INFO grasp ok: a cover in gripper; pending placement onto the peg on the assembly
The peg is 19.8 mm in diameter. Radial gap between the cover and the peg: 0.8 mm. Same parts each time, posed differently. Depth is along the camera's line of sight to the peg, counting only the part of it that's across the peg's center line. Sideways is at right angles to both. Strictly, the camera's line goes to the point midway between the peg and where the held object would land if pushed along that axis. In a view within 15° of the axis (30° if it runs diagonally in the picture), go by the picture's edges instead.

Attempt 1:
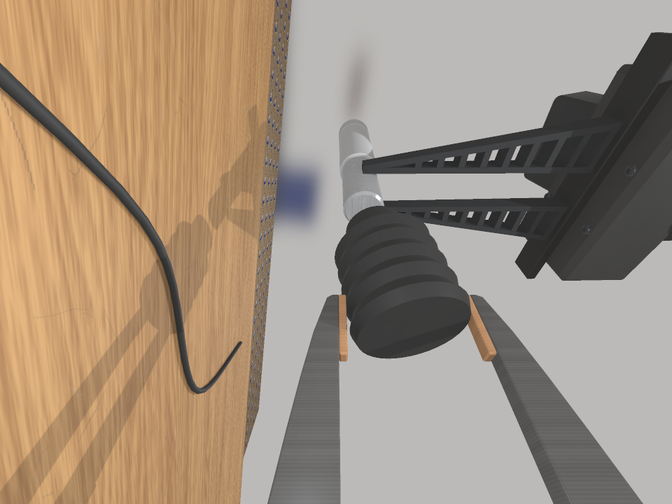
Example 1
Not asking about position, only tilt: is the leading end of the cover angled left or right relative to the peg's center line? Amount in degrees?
8 deg left

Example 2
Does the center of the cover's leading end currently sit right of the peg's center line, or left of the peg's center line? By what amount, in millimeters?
3 mm right

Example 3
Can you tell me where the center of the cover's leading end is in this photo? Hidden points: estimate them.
(373, 228)

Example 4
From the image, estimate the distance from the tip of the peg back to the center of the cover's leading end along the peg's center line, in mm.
14

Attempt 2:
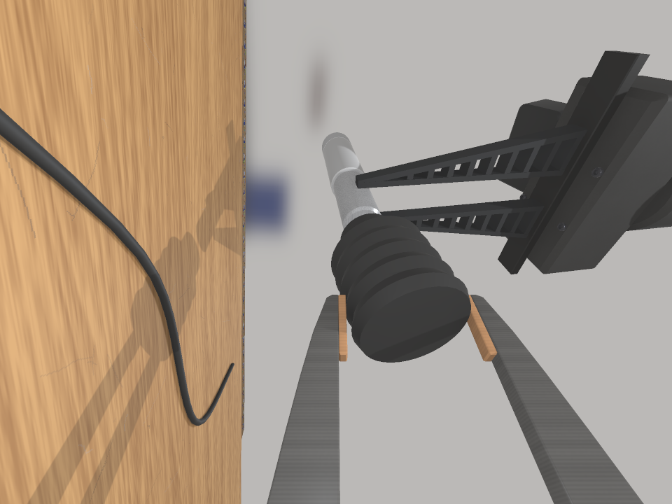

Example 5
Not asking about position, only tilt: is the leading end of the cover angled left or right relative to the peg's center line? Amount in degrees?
6 deg left

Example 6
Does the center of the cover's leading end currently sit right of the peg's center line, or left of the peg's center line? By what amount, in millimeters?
0 mm

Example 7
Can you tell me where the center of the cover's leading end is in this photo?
(366, 237)

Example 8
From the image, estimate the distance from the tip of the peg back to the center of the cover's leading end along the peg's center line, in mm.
12

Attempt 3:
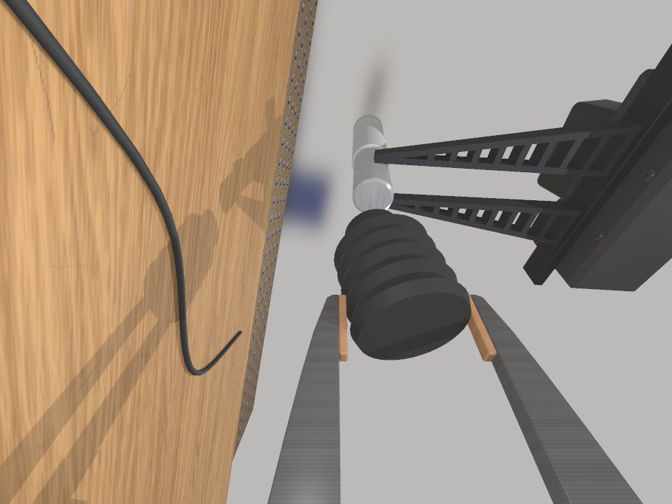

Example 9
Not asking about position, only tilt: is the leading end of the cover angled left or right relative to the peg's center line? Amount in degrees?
13 deg left

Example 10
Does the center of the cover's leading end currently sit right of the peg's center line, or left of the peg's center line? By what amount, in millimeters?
2 mm left

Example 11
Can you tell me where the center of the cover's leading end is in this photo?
(371, 232)

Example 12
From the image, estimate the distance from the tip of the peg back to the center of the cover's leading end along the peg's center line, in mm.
18

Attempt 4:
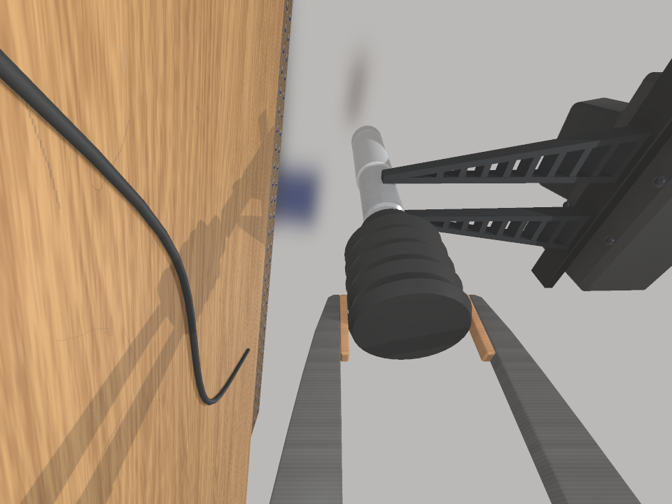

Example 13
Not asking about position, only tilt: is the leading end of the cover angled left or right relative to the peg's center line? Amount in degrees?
0 deg

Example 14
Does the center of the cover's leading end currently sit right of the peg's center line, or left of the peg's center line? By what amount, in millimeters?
0 mm

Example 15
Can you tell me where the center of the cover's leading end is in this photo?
(387, 231)

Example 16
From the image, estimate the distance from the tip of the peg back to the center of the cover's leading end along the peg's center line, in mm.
8

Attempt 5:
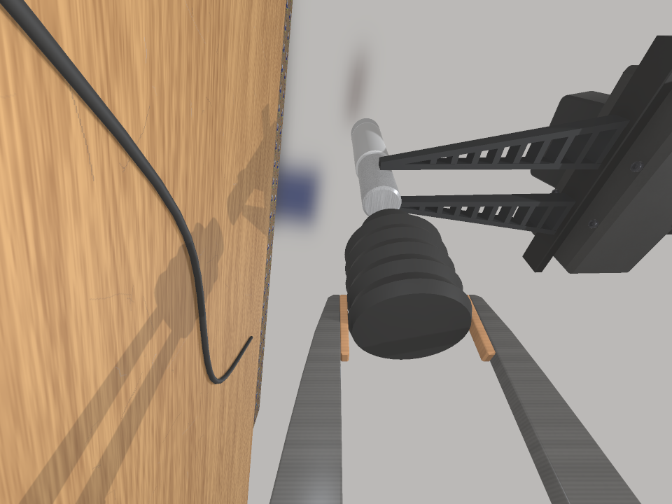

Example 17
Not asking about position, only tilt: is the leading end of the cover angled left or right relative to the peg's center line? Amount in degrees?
0 deg

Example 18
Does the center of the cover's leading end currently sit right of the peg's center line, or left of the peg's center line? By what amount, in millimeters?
0 mm

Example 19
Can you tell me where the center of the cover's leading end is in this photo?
(387, 231)

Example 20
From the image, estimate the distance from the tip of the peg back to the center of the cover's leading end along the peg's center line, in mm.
21

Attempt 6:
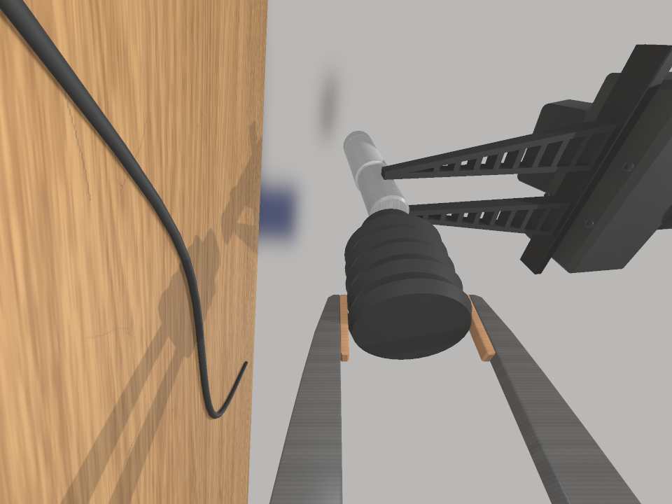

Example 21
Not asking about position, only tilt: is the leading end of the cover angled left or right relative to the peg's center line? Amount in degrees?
6 deg right

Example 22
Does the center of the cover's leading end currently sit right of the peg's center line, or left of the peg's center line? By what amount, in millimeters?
4 mm left

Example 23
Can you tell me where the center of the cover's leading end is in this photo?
(387, 231)

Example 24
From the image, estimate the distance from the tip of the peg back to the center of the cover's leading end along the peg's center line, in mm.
15

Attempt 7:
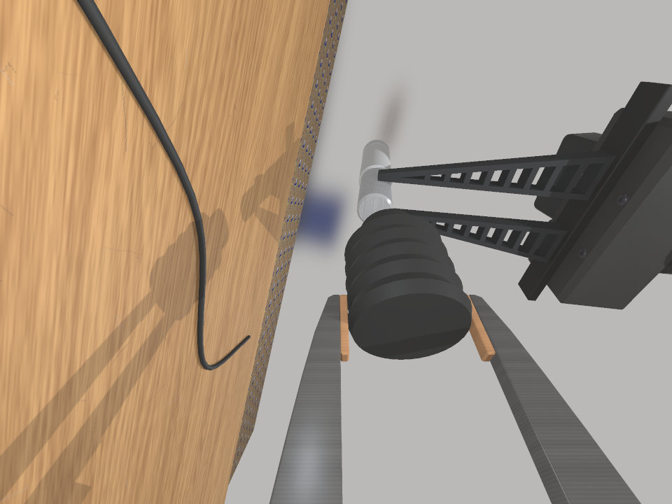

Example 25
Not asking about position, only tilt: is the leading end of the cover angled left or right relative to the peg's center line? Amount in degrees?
7 deg left

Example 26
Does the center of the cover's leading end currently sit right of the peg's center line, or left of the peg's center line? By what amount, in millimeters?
6 mm right

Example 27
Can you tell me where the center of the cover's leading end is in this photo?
(387, 231)

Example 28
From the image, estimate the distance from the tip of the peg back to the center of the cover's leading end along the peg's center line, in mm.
30

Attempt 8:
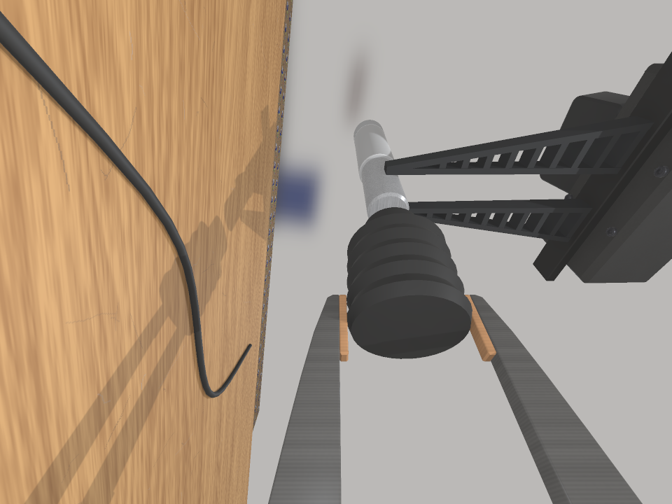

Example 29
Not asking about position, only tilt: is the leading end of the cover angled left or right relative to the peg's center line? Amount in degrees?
3 deg right

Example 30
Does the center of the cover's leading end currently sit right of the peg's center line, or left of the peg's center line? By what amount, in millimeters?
1 mm left

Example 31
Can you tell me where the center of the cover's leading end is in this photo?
(391, 230)

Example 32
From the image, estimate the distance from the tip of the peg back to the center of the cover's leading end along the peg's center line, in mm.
11
